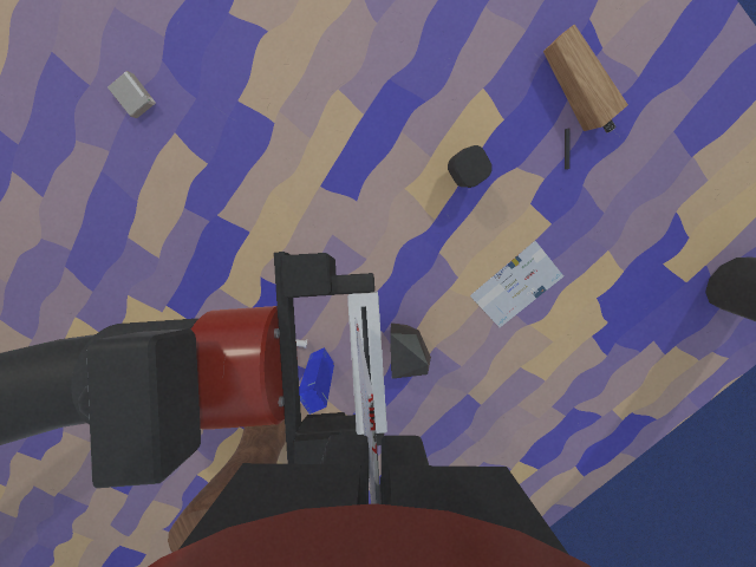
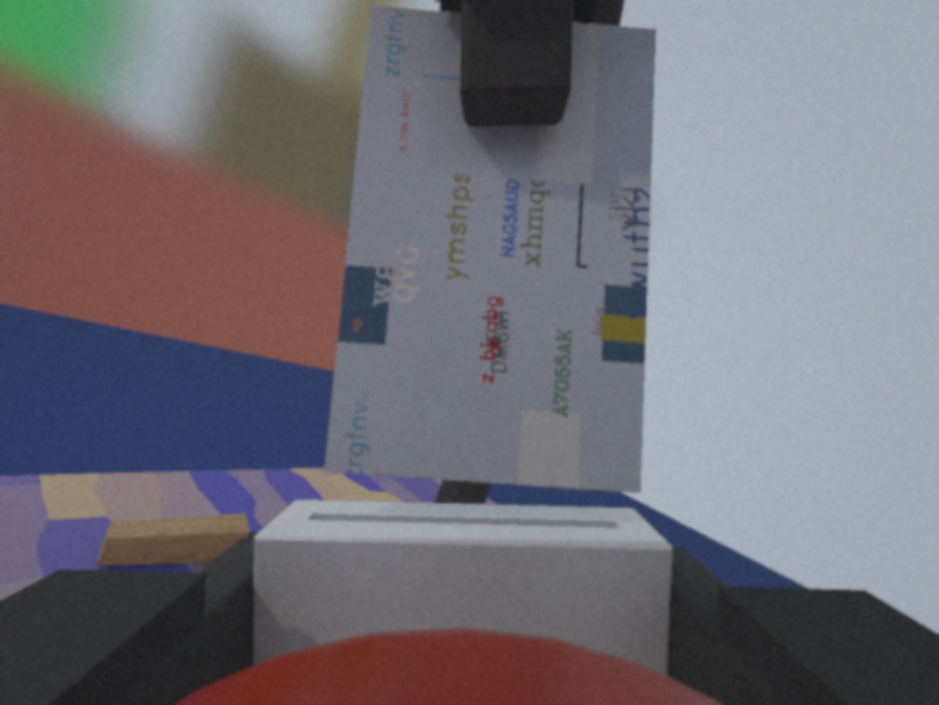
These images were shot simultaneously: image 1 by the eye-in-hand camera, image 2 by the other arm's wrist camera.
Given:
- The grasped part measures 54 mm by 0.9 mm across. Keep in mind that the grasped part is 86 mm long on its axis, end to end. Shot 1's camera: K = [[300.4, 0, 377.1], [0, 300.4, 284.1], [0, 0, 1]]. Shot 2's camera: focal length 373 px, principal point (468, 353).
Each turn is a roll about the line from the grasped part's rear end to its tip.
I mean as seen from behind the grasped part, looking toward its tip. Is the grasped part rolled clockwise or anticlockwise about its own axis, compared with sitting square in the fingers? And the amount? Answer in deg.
5° anticlockwise
